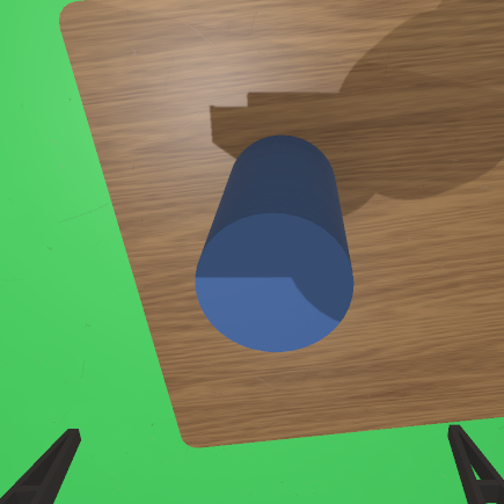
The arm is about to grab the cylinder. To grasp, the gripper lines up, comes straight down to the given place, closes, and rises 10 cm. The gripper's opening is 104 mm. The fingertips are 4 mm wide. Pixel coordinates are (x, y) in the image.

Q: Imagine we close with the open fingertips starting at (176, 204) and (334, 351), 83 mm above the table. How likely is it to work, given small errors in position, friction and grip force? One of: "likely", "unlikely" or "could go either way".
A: could go either way
